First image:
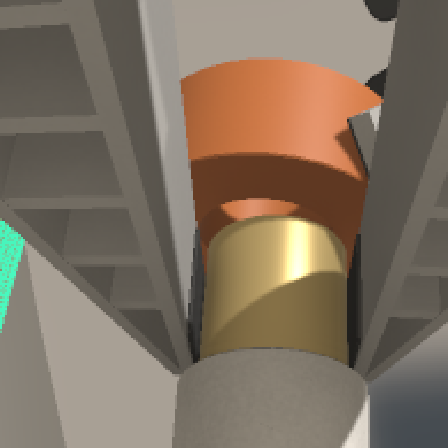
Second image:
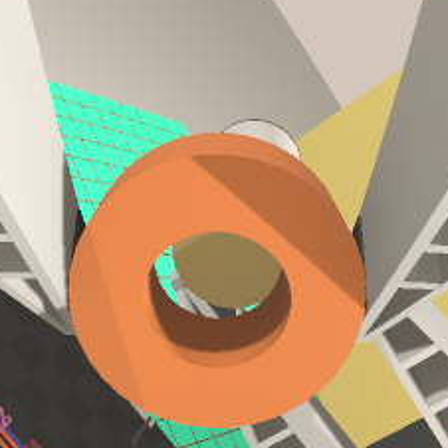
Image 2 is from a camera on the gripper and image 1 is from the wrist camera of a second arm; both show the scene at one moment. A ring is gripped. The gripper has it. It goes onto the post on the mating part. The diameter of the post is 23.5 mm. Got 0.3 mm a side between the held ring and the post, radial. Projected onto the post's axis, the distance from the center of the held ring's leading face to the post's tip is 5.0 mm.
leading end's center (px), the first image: (267, 237)
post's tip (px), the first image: (276, 256)
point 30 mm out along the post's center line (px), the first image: (281, 128)
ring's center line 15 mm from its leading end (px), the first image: (274, 168)
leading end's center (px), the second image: (218, 259)
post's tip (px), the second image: (232, 252)
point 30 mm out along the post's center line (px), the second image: (217, 311)
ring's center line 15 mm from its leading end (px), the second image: (217, 290)
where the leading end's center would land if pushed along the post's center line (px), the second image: (220, 251)
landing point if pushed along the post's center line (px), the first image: (266, 260)
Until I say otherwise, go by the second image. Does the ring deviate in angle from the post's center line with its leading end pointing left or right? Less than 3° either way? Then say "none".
left
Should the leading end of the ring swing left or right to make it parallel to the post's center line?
right
